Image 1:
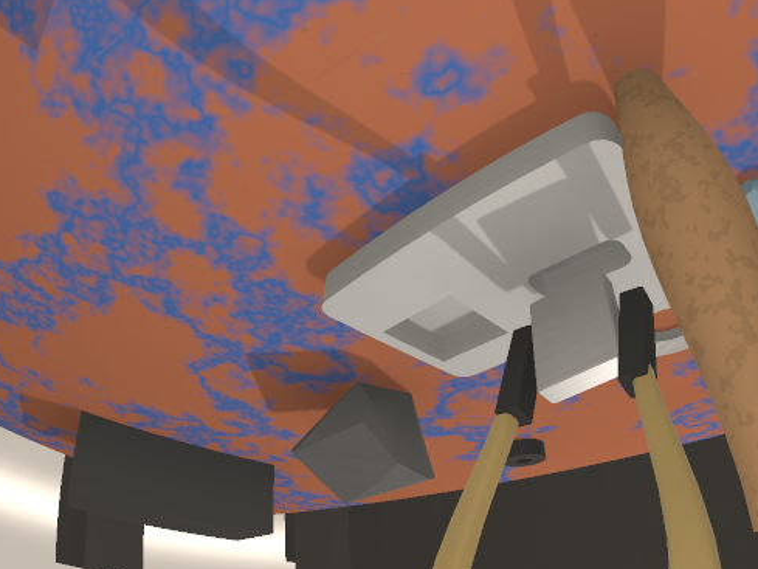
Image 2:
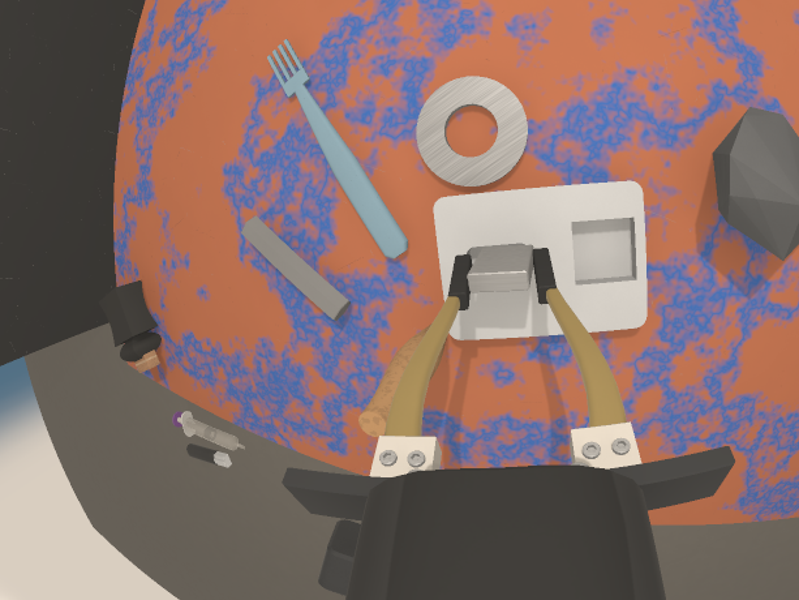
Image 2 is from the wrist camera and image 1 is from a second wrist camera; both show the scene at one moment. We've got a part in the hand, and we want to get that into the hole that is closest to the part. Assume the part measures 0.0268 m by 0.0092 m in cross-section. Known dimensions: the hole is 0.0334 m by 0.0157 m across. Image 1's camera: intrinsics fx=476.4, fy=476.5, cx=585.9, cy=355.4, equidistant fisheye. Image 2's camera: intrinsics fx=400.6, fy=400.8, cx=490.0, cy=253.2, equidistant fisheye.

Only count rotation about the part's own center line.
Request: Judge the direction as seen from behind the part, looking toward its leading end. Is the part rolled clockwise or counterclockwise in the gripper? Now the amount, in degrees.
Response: counterclockwise, 1°
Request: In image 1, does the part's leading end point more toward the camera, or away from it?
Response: away
